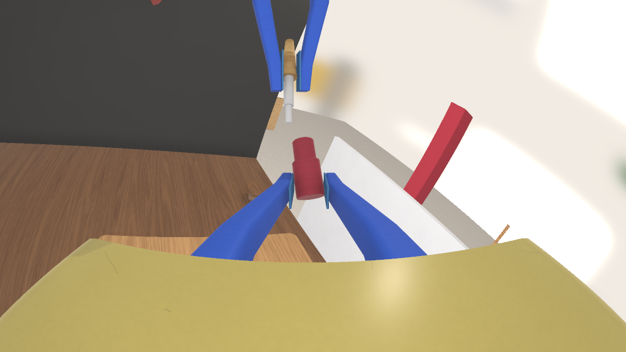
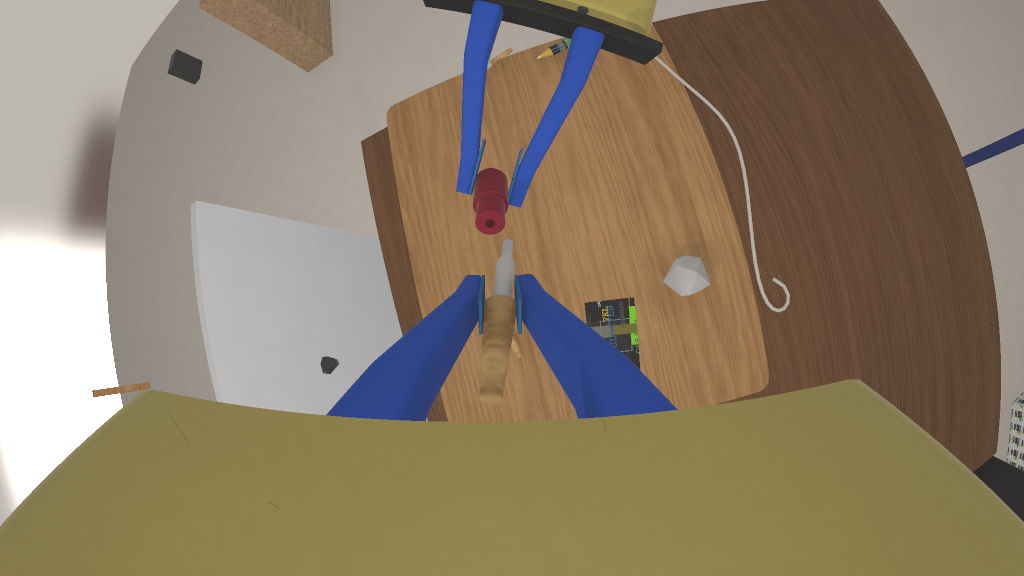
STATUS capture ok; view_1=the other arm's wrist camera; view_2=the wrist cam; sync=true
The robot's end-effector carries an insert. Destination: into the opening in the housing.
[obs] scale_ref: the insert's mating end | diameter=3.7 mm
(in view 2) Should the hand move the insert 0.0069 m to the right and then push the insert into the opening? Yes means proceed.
No. That move goes the wrong way. Swing the insert's tail end 5° to the right and 3° away from the viewer, pivoting on its tip. Move the insert 0.0069 m to the left. Then guide it straight in.
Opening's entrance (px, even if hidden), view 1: (302, 141)
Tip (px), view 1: (288, 123)
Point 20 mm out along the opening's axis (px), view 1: (298, 110)
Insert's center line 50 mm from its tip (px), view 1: (289, 57)
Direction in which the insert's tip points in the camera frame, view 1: [0.04, 0.97, -0.23]
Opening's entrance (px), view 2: (490, 223)
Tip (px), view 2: (508, 242)
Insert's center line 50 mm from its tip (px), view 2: (495, 350)
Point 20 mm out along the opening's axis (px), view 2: (489, 257)
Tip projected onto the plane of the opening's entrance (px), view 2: (507, 223)
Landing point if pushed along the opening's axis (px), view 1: (290, 141)
